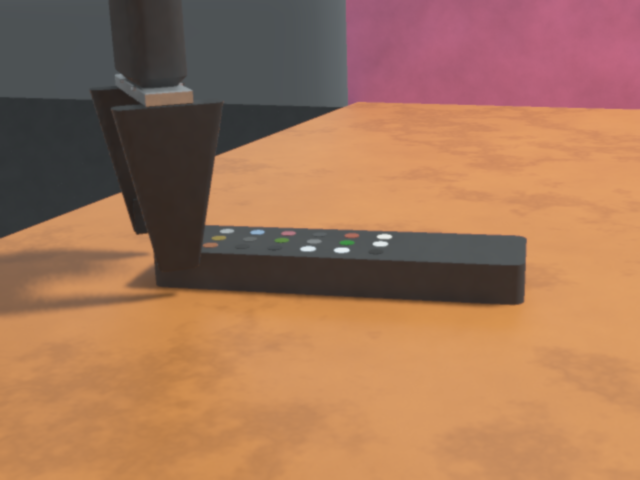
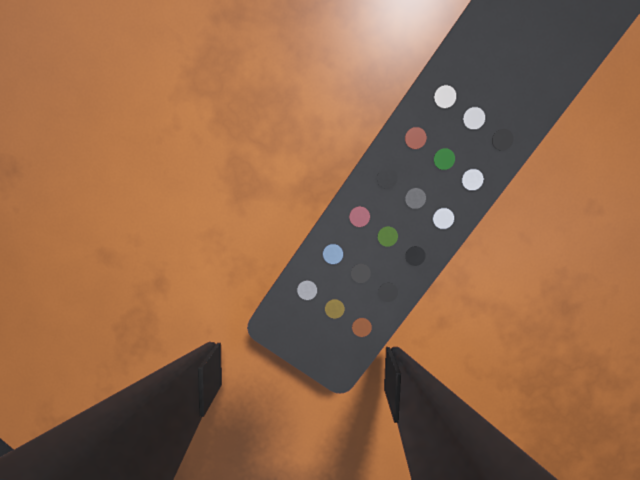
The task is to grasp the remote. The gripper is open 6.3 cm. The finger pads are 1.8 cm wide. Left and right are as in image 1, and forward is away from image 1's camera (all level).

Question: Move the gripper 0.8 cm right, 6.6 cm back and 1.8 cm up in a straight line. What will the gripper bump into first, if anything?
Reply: Nothing
